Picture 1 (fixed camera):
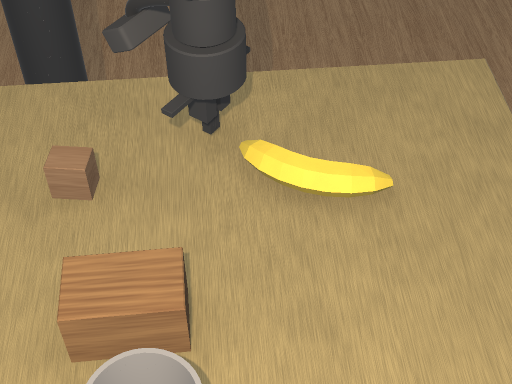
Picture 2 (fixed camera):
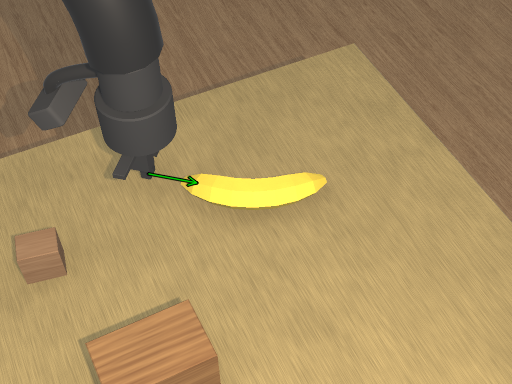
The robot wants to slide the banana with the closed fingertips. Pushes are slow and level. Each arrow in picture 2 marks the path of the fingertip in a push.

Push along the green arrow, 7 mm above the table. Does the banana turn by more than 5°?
No.
